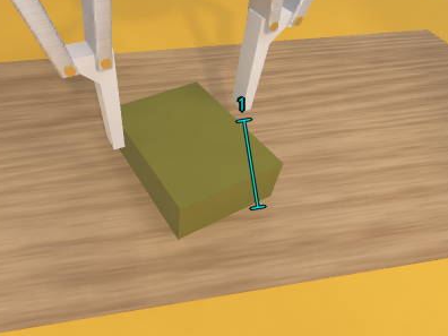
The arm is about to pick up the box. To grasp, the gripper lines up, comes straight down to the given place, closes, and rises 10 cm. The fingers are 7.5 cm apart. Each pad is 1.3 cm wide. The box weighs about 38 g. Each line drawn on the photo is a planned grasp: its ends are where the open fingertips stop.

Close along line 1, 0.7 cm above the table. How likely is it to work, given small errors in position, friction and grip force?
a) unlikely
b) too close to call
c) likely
a
